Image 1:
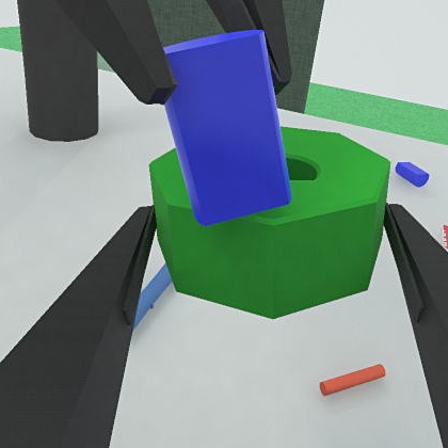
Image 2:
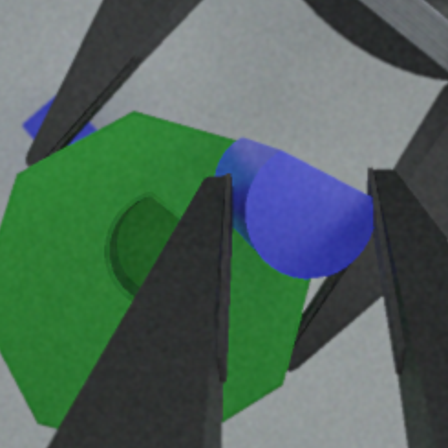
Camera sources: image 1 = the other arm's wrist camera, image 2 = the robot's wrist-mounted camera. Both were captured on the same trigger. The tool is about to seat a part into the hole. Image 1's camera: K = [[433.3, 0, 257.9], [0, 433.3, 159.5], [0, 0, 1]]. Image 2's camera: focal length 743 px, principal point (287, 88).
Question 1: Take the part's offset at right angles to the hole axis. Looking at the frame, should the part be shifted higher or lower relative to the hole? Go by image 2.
Lower

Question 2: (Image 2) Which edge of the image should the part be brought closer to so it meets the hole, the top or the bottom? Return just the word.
bottom

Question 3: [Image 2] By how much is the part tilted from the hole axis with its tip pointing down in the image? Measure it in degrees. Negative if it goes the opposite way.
-6

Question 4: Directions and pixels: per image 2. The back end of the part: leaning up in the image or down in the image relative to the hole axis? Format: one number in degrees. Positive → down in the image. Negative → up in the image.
6
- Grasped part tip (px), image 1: (242, 202)
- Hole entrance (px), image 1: (275, 169)
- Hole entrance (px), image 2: (164, 249)
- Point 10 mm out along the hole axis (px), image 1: (276, 127)

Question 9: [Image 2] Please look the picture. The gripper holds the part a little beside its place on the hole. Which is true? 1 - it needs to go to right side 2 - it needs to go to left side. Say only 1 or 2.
2

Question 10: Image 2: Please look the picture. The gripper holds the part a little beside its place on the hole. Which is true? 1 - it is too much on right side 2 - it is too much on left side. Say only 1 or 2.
1

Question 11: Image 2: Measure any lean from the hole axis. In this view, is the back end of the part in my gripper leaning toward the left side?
No

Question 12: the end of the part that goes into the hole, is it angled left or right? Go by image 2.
left
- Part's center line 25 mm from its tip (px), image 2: (304, 205)

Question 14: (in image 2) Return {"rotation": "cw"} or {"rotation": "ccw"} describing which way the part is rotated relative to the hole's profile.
{"rotation": "ccw"}

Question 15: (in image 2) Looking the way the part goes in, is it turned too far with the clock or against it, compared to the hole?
Against it
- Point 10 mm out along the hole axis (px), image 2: (161, 255)
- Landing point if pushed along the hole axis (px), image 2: (265, 183)
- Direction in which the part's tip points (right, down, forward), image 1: [0.18, 0.91, 0.36]
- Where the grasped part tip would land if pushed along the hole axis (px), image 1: (242, 210)
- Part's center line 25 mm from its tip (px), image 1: (213, 68)
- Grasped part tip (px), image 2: (266, 183)

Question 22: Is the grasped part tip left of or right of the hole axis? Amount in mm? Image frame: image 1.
Left, 6.8 mm

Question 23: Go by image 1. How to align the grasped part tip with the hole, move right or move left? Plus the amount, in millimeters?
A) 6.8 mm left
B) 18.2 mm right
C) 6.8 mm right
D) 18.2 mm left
C
